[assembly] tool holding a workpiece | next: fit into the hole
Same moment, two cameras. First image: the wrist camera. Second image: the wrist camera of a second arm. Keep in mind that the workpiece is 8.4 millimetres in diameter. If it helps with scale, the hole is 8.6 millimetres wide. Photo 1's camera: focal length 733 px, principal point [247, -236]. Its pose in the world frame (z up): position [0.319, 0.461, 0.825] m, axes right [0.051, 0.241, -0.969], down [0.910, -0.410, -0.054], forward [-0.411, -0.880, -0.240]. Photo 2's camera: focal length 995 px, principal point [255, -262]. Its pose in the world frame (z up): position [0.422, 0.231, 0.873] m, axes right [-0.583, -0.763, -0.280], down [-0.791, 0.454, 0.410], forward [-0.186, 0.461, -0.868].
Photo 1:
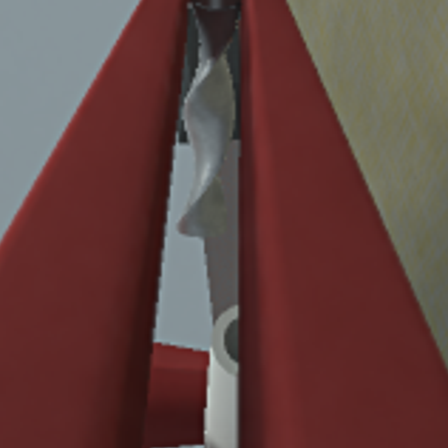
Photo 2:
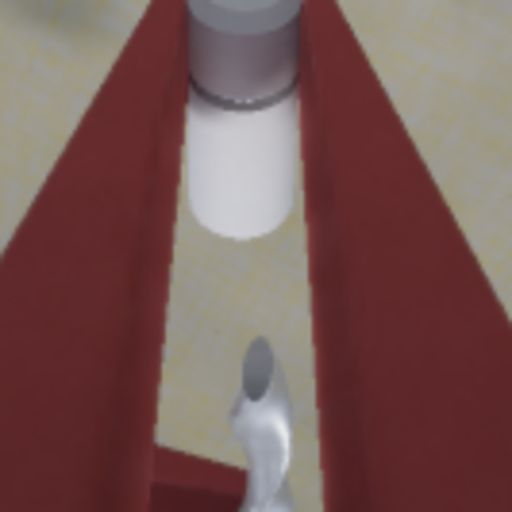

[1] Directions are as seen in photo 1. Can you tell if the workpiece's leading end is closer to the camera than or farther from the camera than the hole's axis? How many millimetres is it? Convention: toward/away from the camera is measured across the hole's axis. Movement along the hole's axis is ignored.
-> farther, 2.5 mm
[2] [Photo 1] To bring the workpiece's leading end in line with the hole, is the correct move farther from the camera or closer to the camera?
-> closer
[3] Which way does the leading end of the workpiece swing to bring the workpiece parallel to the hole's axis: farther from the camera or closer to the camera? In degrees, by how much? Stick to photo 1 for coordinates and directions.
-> farther, 3°
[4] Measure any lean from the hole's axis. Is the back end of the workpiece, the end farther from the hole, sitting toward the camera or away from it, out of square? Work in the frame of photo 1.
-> Away from it
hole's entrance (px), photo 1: [249, 340]
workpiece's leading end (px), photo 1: [201, 228]
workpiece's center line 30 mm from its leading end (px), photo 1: [211, 60]
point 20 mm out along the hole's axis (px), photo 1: [258, 239]
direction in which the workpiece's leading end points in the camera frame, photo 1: [-0.06, 0.98, 0.17]
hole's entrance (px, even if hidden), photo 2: [241, 194]
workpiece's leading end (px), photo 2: [257, 368]
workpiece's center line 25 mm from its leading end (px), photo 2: [263, 495]
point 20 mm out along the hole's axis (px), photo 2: [239, 306]
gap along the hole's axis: 18.7 mm
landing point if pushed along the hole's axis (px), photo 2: [260, 260]
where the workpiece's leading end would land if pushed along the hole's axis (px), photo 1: [195, 320]
